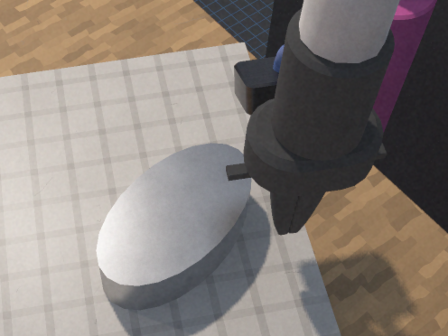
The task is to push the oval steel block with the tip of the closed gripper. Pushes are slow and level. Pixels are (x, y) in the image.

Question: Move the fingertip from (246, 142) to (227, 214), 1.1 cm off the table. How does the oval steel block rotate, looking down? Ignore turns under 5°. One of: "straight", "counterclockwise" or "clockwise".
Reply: clockwise
